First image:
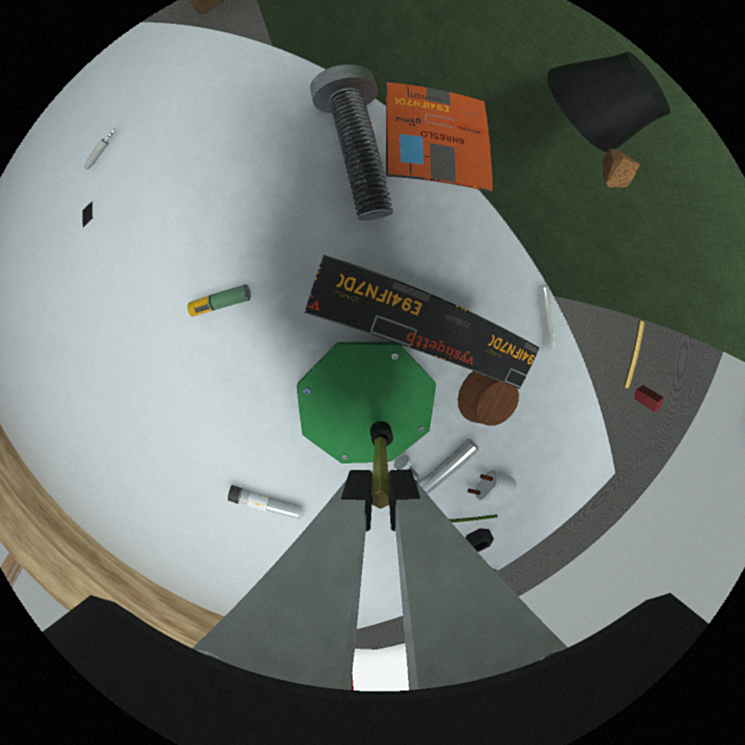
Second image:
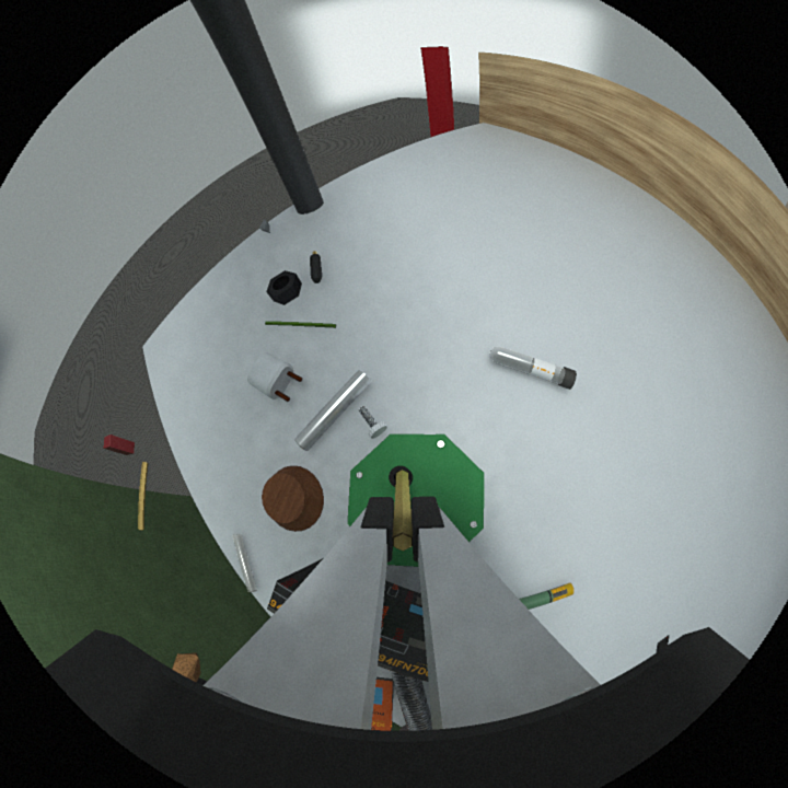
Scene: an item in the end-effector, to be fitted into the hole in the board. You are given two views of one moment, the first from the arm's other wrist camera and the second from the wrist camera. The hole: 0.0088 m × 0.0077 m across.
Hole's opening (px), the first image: [382, 438]
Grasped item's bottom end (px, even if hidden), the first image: [380, 442]
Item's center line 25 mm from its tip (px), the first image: [380, 453]
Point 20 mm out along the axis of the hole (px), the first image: [386, 457]
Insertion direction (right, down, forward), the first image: [-0.09, -0.36, 0.93]
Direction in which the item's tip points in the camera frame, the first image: [0.03, -0.01, 1.00]
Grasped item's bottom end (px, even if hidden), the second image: [402, 475]
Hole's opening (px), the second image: [400, 477]
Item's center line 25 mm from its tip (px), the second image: [402, 489]
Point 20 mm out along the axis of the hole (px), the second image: [395, 475]
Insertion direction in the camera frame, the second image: [0.14, 0.35, 0.93]
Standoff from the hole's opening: 2.8 mm
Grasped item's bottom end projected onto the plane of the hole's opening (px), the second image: [402, 476]
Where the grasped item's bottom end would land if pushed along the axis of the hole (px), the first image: [379, 439]
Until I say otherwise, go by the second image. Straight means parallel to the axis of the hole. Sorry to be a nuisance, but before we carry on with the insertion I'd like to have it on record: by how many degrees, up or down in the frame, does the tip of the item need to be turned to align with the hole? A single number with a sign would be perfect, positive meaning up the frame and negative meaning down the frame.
-21°
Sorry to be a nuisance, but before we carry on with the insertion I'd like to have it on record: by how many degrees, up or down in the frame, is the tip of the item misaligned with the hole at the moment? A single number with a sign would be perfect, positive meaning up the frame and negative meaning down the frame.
+21°
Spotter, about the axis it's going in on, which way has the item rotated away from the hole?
Clockwise
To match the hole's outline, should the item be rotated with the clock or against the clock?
against
